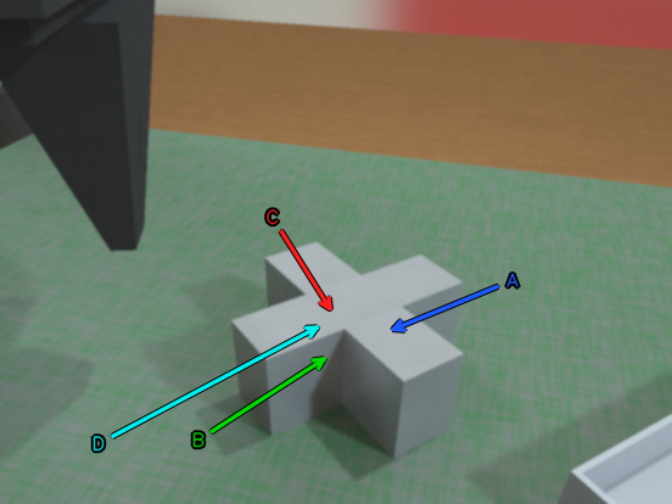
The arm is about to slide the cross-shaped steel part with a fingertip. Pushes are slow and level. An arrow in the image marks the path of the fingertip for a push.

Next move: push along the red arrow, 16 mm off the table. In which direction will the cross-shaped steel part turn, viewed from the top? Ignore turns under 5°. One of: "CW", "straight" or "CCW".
straight
